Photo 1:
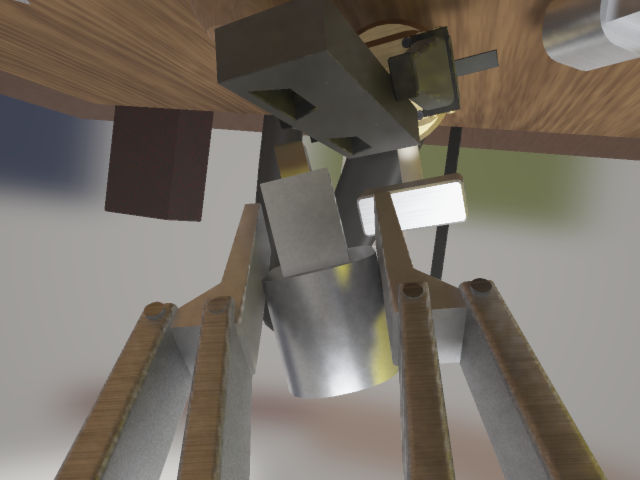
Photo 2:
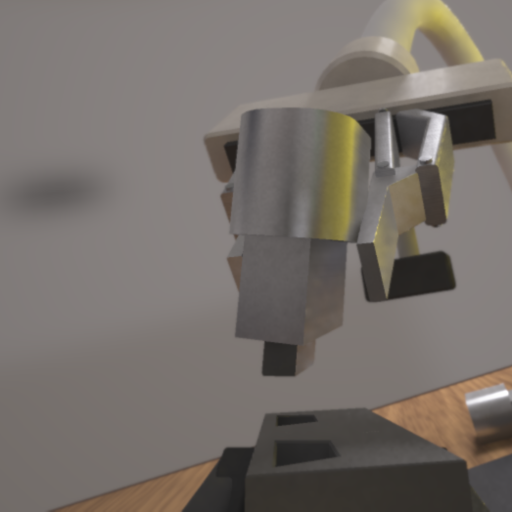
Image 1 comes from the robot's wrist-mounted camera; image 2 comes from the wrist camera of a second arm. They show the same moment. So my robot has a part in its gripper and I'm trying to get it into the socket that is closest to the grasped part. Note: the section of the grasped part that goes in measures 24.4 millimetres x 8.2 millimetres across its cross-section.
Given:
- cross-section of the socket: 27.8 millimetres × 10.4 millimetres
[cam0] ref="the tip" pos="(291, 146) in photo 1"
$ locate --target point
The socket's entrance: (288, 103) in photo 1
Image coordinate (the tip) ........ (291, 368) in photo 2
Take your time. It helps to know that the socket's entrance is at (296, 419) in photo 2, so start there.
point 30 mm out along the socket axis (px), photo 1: (295, 198)
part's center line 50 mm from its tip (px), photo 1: (329, 300)
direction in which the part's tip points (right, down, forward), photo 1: [-0.24, -0.97, -0.06]
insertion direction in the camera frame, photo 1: [-0.07, -0.99, 0.10]
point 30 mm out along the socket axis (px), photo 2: (294, 308)
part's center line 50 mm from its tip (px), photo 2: (304, 196)
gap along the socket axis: 13.1 mm
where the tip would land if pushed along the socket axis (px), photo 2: (292, 420)
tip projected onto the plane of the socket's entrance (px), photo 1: (288, 106)
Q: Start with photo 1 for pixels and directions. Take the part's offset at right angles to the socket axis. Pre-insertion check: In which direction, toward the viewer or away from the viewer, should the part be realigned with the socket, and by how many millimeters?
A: Toward the viewer, 2.2 mm
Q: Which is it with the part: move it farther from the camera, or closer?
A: Move it closer to the camera, 2.2 mm.
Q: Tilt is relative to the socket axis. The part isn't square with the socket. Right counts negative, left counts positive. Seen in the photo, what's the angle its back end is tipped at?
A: -10°
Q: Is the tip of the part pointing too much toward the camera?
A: Yes
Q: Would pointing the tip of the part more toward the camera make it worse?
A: Yes
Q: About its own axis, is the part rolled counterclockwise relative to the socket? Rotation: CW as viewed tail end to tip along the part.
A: no
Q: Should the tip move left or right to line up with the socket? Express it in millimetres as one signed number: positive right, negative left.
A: +0.2
